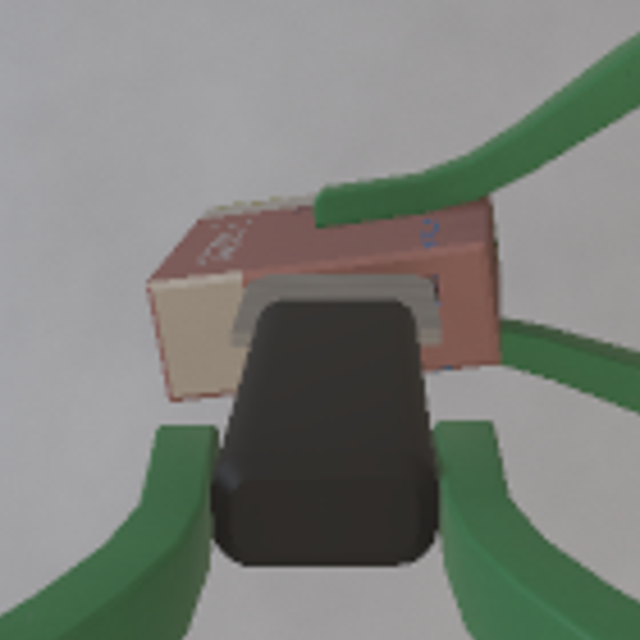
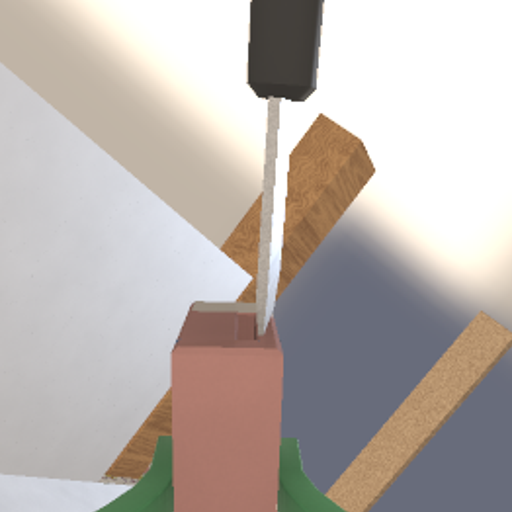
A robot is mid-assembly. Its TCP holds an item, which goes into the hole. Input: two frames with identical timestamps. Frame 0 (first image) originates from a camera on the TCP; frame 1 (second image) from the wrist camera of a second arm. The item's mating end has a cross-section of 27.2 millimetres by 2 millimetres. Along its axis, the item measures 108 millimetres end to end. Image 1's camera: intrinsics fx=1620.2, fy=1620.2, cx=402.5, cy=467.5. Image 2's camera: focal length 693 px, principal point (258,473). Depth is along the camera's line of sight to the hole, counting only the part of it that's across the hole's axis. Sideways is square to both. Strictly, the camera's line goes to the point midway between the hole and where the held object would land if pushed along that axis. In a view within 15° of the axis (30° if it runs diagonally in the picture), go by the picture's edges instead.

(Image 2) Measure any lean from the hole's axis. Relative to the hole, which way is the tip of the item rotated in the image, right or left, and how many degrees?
Left, 2.1 degrees
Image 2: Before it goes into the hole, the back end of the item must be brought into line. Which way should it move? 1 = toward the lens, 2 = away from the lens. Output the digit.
2
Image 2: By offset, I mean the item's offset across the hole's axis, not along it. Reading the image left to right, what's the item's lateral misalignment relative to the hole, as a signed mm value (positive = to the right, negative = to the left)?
+4 mm
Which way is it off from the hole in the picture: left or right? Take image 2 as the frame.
Right
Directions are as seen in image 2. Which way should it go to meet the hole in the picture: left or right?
Left
